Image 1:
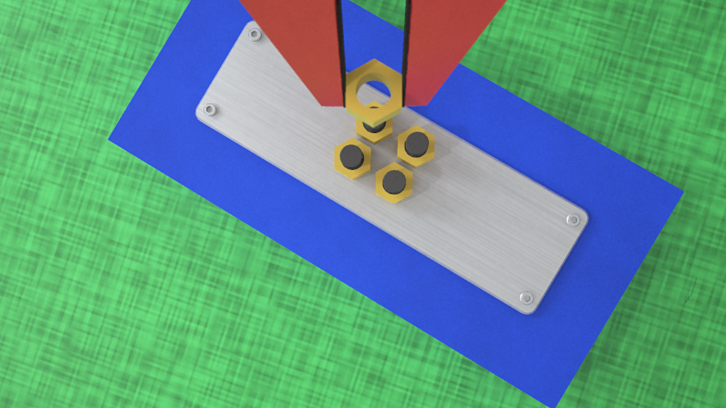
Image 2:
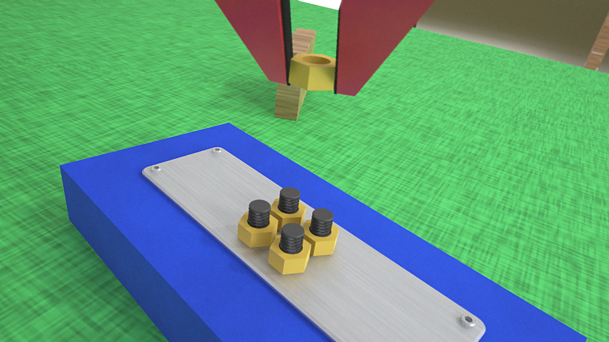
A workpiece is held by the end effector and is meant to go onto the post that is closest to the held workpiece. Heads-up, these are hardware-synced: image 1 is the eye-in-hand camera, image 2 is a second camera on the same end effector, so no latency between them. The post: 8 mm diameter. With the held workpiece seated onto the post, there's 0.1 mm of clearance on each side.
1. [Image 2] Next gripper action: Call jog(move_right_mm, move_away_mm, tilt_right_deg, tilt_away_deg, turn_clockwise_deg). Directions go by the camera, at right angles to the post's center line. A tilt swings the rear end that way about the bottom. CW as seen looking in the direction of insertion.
jog(0.4, -5.1, 2, 0, 0)
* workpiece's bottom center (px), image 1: [373, 97]
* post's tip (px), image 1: [373, 117]
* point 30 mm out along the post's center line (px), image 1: [371, 96]
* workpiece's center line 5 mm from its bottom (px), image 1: [373, 92]
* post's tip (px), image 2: [293, 229]
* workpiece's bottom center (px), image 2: [313, 83]
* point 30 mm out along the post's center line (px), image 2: [305, 150]
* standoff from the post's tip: 49.1 mm
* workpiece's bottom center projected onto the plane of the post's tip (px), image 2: [293, 220]
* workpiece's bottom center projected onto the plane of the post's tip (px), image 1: [377, 132]
